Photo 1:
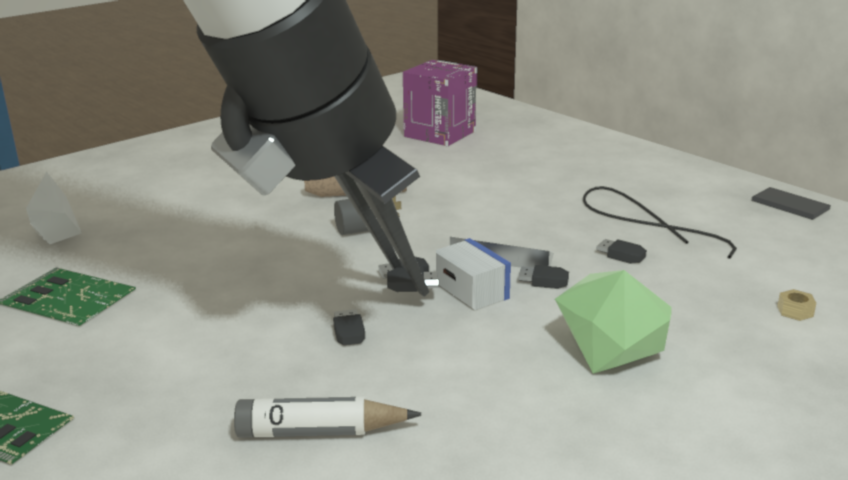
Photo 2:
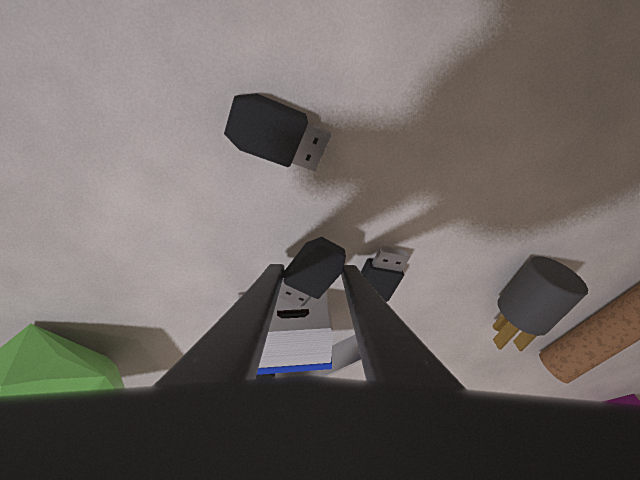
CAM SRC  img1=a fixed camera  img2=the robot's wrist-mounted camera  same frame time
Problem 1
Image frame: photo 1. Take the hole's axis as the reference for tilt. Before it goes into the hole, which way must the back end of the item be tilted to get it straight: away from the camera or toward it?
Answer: The back end must be tilted 28° toward the camera.
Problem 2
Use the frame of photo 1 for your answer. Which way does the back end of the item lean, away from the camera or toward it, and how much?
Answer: Away from the camera, 28 degrees.
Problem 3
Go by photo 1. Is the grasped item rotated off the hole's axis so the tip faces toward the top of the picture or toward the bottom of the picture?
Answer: Down
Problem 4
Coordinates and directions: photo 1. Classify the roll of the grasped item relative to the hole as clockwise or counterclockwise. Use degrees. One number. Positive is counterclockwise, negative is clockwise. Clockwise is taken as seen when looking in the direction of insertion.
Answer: -5
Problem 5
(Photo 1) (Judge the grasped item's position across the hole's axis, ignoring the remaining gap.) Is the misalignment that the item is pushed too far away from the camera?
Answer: No
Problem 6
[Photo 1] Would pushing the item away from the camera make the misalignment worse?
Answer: No
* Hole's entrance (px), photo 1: [449, 273]
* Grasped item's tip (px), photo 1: [438, 278]
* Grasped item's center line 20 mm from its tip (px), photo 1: [406, 279]
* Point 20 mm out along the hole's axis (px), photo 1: [423, 282]
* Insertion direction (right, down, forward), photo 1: [0.83, -0.25, 0.50]
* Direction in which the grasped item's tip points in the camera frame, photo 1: [1.00, -0.03, 0.02]
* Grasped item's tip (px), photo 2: [289, 298]
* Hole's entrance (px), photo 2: [293, 313]
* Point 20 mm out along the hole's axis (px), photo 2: [292, 281]
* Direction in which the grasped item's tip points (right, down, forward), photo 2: [-0.55, 0.69, 0.47]
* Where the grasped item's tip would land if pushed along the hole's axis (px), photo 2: [290, 314]
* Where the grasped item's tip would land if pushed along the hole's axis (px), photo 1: [450, 274]
